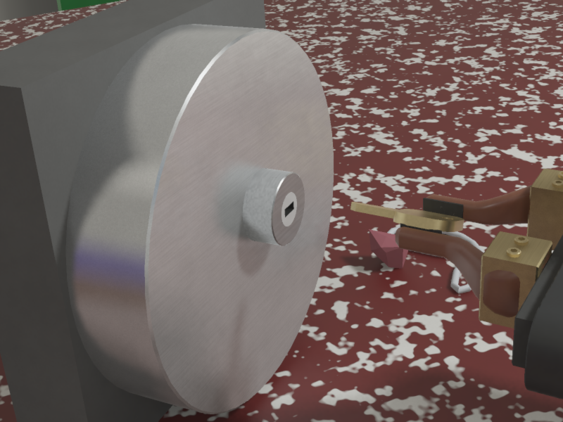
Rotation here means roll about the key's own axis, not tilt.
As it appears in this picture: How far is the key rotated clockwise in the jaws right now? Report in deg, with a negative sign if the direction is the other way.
+22

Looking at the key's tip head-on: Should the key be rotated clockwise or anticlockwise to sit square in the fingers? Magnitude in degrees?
Clockwise, 22°

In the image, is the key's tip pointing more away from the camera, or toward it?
Away
